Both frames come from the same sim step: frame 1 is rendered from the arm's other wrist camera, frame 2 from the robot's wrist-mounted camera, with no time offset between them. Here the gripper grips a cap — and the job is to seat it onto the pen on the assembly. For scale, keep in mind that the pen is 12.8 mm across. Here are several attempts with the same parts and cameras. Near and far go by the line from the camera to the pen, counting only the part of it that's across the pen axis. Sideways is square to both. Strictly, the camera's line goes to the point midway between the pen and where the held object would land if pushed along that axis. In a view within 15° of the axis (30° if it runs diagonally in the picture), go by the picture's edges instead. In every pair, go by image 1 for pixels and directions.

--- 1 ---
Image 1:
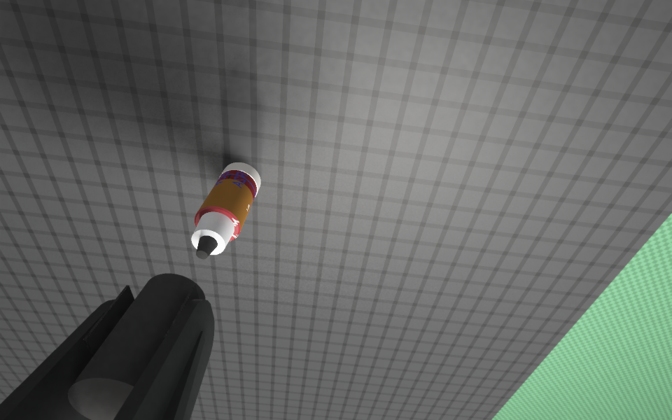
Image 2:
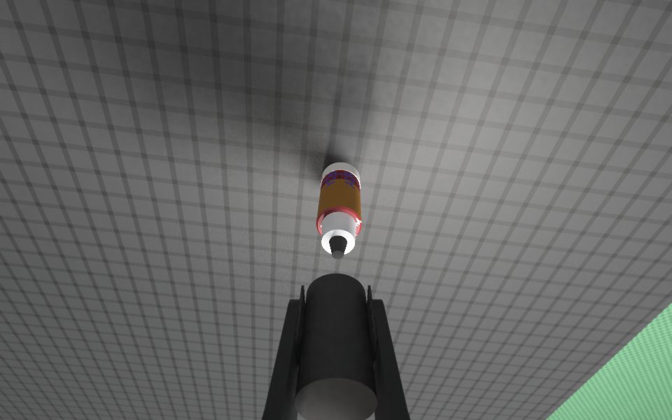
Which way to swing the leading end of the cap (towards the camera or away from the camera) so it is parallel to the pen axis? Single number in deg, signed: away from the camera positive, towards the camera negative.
-6

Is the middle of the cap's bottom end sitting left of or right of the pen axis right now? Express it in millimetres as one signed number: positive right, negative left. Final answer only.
-1

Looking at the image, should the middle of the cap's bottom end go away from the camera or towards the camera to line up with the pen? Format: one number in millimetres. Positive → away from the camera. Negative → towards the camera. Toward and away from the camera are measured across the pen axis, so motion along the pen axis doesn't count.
2

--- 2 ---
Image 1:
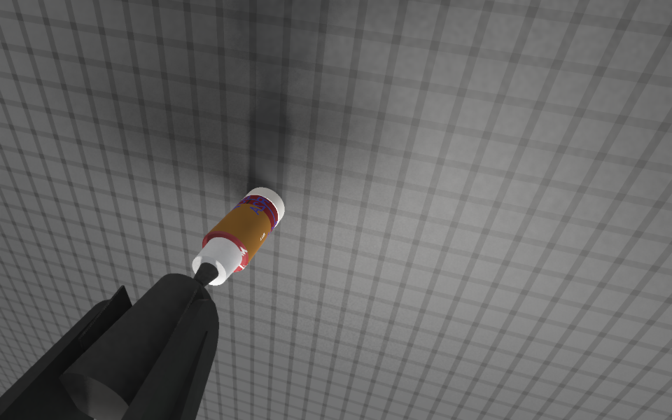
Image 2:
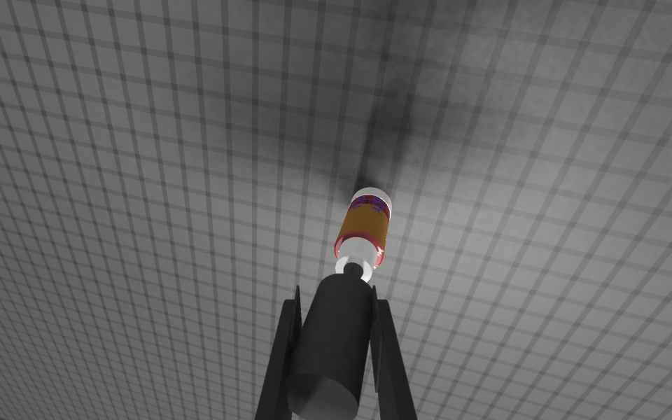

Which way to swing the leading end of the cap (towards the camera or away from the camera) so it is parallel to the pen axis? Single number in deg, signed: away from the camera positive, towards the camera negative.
0

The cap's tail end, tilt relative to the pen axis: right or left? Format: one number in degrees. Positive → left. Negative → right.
0

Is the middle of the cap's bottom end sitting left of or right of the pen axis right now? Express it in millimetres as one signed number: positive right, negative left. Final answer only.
0

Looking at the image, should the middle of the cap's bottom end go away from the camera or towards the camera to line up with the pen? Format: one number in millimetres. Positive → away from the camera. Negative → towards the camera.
0

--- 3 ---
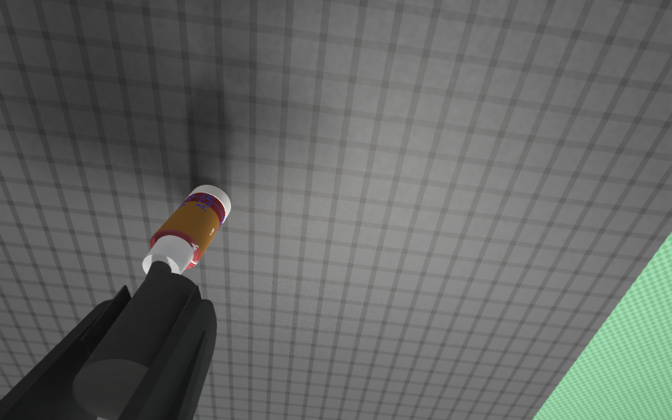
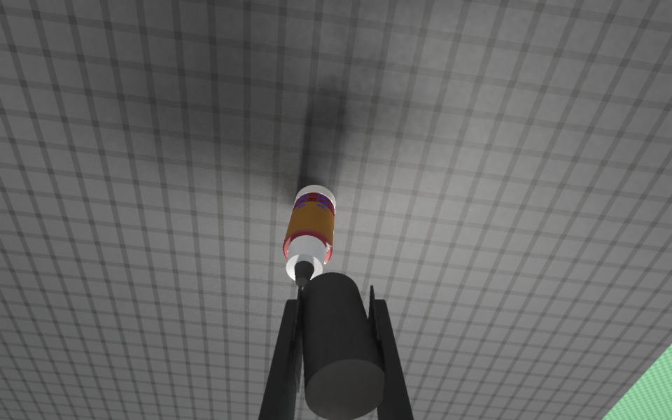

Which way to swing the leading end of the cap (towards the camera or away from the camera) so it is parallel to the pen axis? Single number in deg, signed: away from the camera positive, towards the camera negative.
-11

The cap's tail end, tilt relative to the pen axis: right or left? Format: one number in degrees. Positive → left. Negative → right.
-2

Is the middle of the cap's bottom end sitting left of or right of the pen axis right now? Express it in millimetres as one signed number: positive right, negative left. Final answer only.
7

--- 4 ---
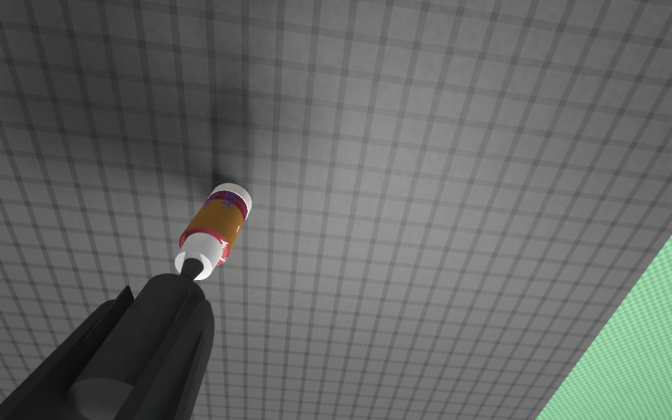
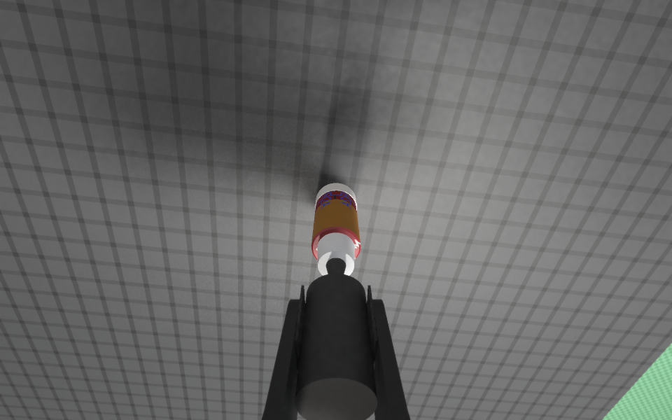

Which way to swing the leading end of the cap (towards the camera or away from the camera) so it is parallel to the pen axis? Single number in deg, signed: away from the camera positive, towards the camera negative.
0

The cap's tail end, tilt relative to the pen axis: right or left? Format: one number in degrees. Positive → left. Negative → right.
0

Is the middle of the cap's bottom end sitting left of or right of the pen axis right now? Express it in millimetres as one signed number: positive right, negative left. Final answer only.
0

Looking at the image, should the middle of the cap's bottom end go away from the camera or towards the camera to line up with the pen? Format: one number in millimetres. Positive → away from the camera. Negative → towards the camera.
0
